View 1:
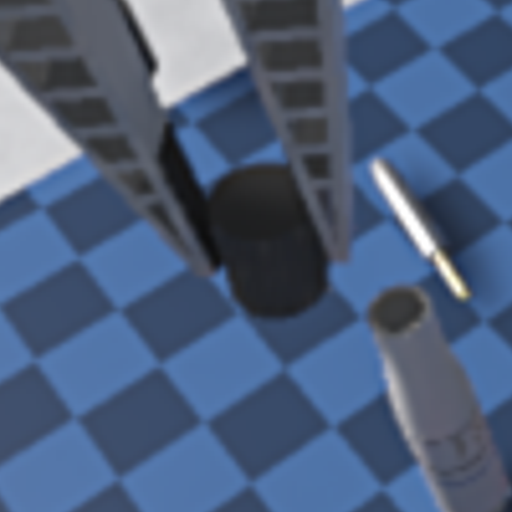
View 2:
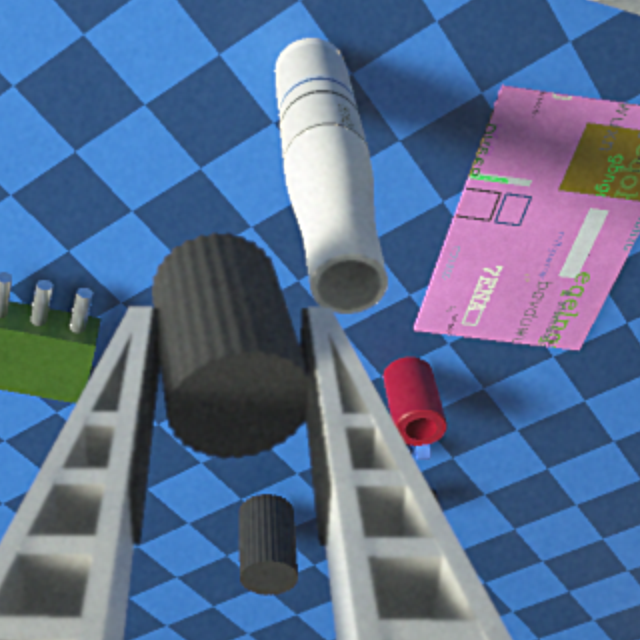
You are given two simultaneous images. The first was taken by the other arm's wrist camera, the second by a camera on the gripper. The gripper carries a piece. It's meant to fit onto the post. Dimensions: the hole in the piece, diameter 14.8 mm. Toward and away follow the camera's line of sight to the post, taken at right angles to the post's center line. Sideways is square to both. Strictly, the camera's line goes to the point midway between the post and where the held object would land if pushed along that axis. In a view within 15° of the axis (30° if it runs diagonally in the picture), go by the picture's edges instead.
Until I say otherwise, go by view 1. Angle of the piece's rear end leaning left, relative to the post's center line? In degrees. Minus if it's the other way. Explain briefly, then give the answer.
Leading end at [280, 280]
20 mm back along its center line: [267, 221]
If it were straight, that would be at [250, 223]
The difference has a component of 15.2 px right
At about 5.33 px/mm, that's 15.2 / 5.33 = 2.9 mm
Its rear end leans asin(2.9 / 20) = 8° that way, so its leading end points left
So: -8

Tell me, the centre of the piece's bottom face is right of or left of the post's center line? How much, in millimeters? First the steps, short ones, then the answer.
Leading end at [280, 280], post at [398, 309]
Gap along the axis ≈ 6.8 mm
Pushed straight on, it lands at [289, 298]
Its miss has a component of 93.5 px left
Scale that way ≈ 4.94 px/mm
Offset = 93.5 / 4.94 = 18.9 mm
So: left, 18.9 mm

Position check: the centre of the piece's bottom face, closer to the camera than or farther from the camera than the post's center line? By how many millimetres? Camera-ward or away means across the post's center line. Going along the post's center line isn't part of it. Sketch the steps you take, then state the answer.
View 1: leading end at [280, 280], post at [398, 309]
View 2: leading end at [214, 284], post at [349, 285]
Let g be the gap along the axis, d the offset away from view 1's camera, and s the offset to the right in view 1
s ≈ -18.9 mm
In view 1 it looks 15.0 mm out along the axis: 0.59 g + 0.8 d + 0.04 s = 15.0
In view 2 it looks -3.7 mm out along the axis: 0.64 g - 0.75 d - 0.15 s = -3.7
Solving: g = 6.9 mm, d = 14.6 mm
So: farther, 14.6 mm
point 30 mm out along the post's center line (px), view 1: [363, 225]
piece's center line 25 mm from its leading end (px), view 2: [238, 397]
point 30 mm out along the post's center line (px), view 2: [373, 419]
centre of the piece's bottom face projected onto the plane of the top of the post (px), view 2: [215, 258]
